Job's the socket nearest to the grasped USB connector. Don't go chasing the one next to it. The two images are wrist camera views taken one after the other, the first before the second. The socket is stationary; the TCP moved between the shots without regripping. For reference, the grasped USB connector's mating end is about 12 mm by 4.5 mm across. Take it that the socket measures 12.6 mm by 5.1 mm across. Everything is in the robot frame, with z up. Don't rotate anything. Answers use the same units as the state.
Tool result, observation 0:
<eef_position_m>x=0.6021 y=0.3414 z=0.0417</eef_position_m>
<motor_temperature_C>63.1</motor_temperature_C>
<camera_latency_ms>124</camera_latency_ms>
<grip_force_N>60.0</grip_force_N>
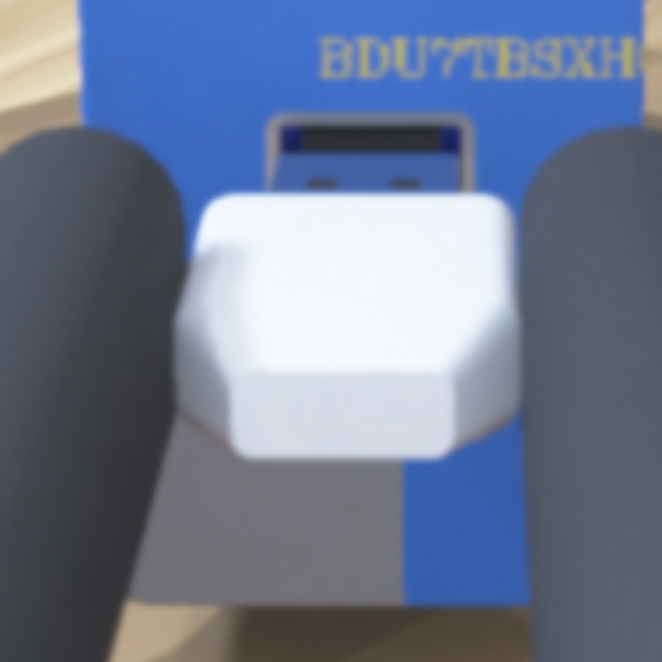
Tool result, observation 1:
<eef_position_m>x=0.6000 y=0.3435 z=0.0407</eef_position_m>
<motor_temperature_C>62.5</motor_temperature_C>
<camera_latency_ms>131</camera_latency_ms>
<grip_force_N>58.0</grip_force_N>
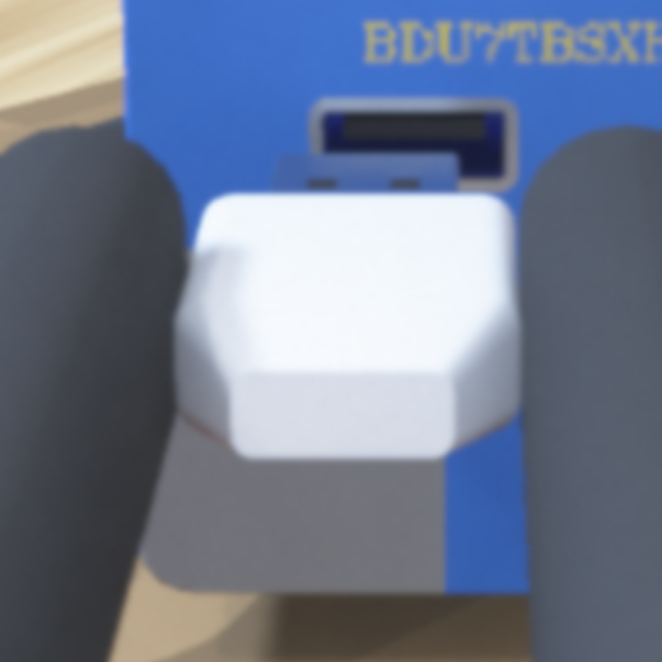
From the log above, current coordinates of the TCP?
x=0.6000 y=0.3435 z=0.0407
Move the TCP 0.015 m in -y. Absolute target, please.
x=0.6000 y=0.3285 z=0.0407
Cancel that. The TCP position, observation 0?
x=0.6021 y=0.3414 z=0.0417
